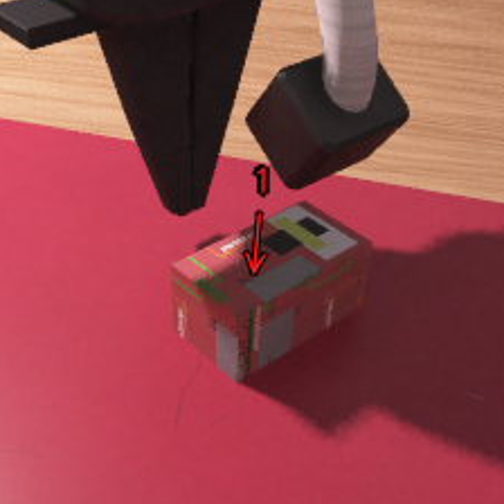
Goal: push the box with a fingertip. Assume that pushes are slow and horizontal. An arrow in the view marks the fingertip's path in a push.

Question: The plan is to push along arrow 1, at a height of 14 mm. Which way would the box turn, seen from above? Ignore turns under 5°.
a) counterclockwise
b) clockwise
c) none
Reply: c
